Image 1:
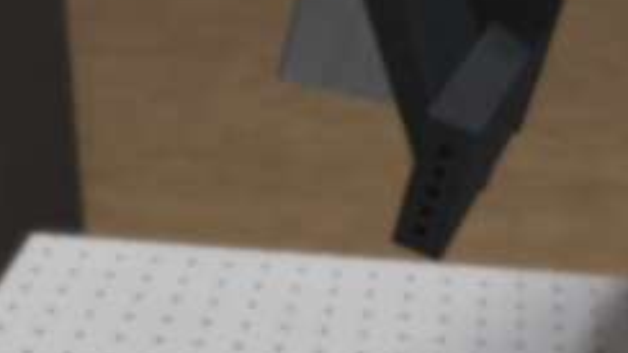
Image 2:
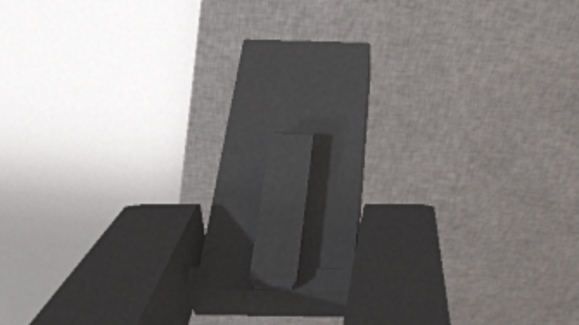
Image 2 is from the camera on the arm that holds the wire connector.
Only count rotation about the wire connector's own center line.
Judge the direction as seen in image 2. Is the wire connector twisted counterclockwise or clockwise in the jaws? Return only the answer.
clockwise
